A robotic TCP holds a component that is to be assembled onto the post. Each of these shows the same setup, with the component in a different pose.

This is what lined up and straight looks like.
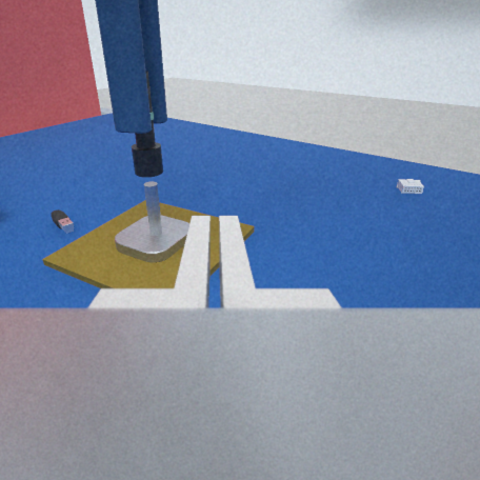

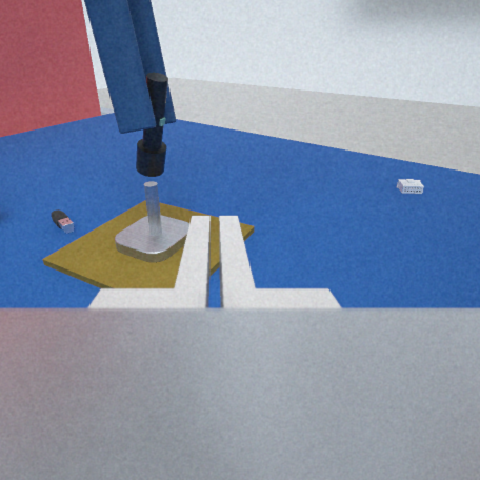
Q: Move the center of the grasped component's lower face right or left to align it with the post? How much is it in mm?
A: 0.8 mm left

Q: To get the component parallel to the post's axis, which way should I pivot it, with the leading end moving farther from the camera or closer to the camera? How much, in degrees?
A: 15° closer

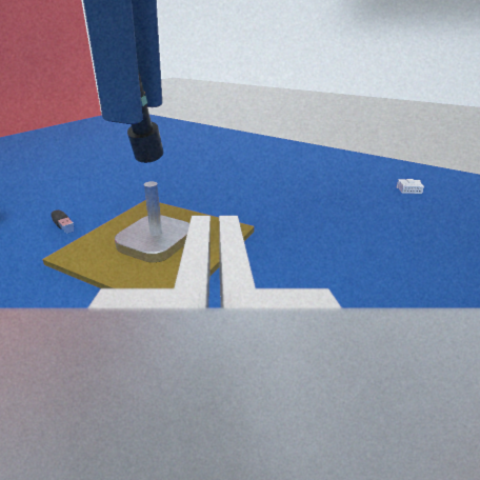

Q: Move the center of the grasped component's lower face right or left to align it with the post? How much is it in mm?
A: 1.3 mm left

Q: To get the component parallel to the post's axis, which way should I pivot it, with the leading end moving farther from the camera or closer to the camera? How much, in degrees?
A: 15° closer

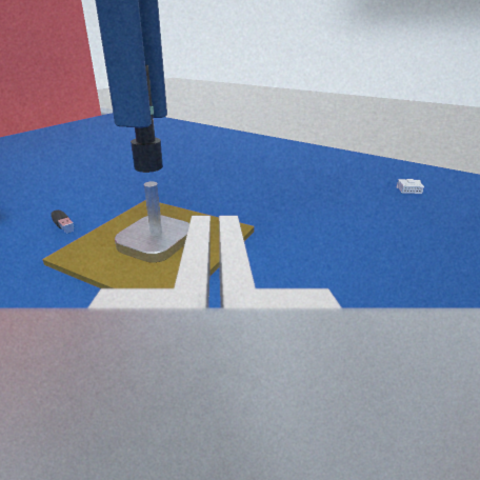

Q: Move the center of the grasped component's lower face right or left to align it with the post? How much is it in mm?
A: 0.0 mm

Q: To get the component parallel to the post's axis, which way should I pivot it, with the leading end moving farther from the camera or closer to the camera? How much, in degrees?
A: 0°

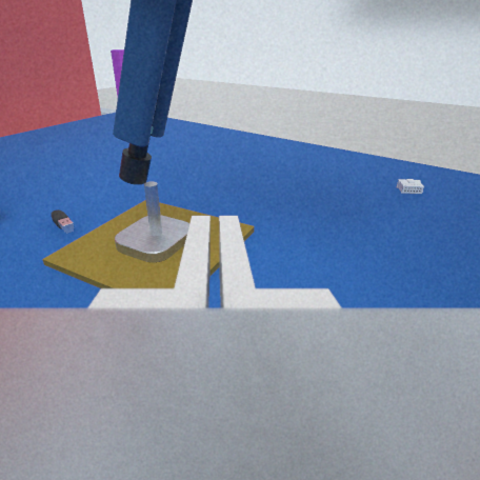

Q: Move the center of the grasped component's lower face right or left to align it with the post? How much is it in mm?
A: 10.8 mm right

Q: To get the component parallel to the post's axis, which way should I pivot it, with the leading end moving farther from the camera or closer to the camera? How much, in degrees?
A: 7° closer

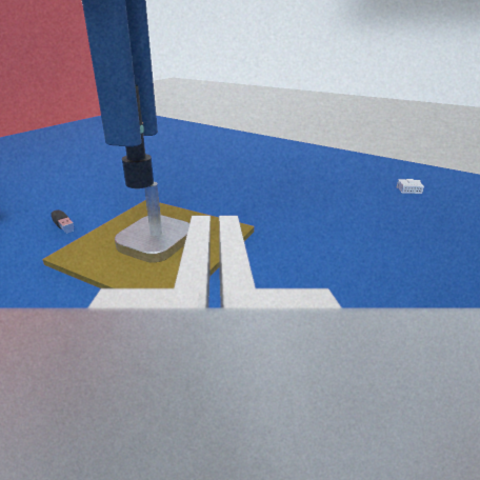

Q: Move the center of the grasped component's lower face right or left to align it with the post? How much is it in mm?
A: 6.9 mm right

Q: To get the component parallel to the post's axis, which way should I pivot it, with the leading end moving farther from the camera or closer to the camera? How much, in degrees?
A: 0°

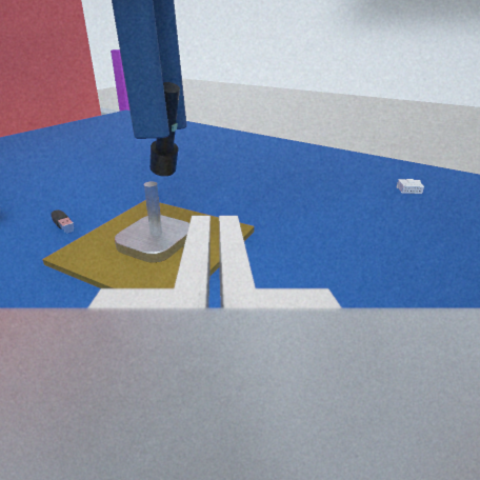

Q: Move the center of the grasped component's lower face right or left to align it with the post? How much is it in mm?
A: 9.3 mm left

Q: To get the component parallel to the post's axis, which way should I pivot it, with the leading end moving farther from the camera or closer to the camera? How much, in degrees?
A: 20° closer

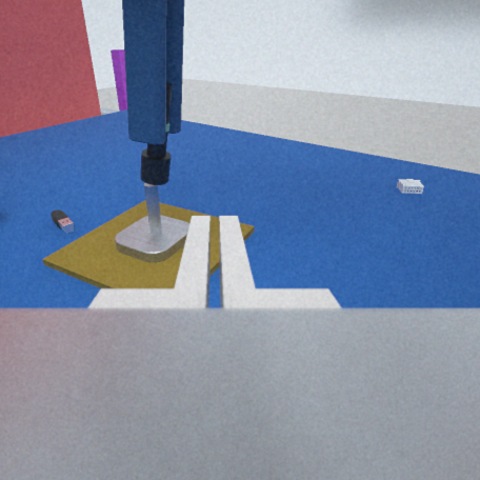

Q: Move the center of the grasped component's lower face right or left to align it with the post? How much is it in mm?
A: 2.9 mm left

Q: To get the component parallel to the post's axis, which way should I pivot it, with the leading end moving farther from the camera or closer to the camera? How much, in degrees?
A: 6° closer
